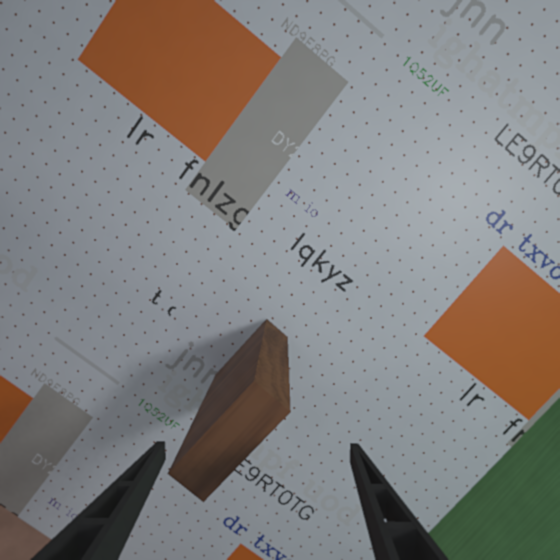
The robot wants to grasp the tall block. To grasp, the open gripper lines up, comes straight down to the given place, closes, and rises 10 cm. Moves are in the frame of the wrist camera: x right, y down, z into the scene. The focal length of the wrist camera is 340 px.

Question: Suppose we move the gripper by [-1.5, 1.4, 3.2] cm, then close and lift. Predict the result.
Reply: It's held firmly, and lifts cleanly.

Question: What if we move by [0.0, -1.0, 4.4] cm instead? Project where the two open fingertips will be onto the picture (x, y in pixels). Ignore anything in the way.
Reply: [194, 389] and [332, 390]

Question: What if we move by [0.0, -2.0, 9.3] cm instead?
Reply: [212, 350] and [320, 351]
